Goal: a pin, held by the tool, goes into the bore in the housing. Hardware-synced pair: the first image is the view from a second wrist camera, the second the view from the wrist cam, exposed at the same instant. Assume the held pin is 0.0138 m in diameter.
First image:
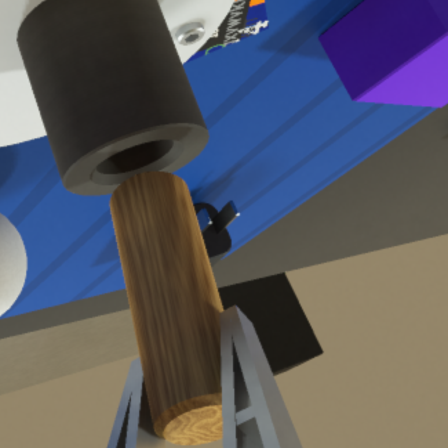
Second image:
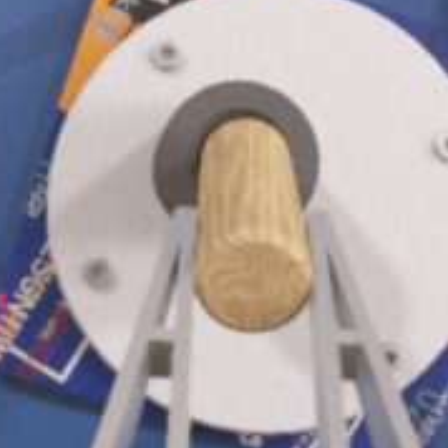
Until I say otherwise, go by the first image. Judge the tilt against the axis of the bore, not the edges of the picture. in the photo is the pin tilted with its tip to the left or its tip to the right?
right
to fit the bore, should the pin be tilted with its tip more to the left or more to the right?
left
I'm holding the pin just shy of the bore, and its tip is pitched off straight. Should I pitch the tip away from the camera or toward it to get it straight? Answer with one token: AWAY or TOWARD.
TOWARD
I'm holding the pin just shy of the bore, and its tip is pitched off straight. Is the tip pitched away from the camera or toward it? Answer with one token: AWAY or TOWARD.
AWAY
